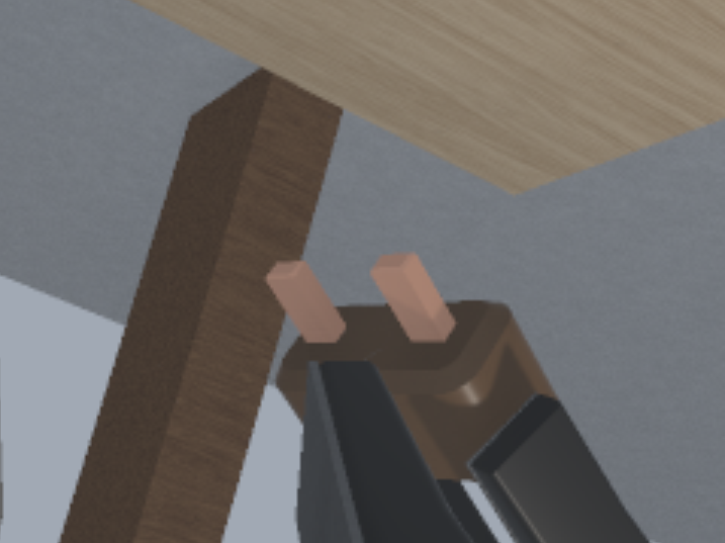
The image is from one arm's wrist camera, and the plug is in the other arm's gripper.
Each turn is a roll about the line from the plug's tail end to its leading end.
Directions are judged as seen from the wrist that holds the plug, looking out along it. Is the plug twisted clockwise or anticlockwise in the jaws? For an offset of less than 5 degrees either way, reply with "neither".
clockwise
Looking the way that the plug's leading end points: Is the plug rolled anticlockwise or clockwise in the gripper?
clockwise
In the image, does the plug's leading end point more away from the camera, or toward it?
toward
